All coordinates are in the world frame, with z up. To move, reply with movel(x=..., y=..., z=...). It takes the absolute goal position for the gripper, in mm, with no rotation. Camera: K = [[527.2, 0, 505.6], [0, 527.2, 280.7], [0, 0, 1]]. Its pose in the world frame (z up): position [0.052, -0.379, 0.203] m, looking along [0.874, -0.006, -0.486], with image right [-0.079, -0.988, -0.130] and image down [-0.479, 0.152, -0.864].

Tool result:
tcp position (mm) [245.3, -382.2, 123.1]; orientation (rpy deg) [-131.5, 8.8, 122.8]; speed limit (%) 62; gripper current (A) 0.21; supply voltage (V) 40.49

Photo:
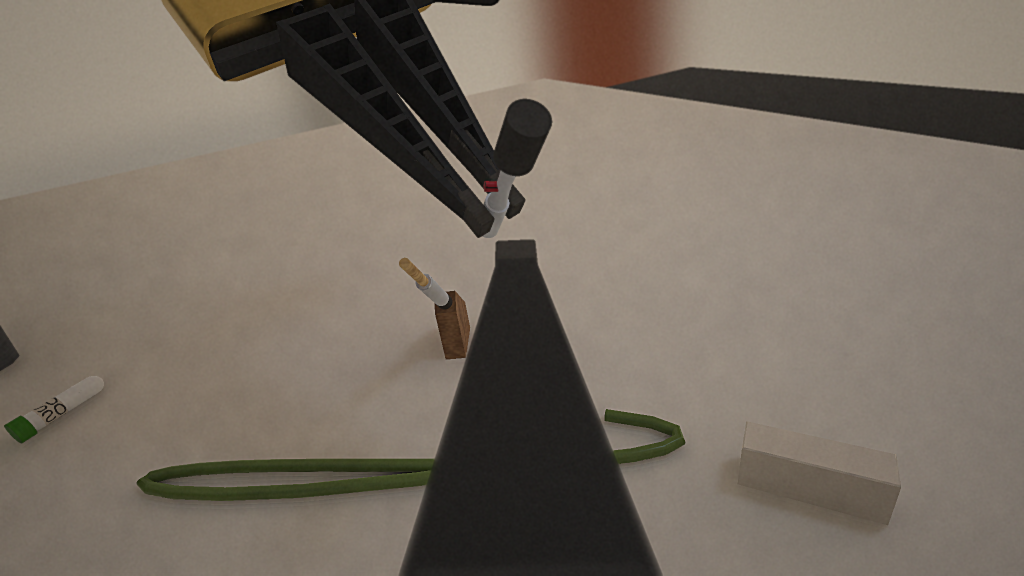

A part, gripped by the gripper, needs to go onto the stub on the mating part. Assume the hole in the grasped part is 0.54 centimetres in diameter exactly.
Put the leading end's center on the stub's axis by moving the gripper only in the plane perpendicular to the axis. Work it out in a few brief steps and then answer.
Now at [245.3, -382.2, 123.1]
Move by [0.0, 41.1, -4.4]
x: 245.3 + 0.0 = 245.3
y: -382.2 + 41.1 = -341.1
z: 123.1 - 4.4 = 118.7
So: movel(x=245.3, y=-341.1, z=118.7)
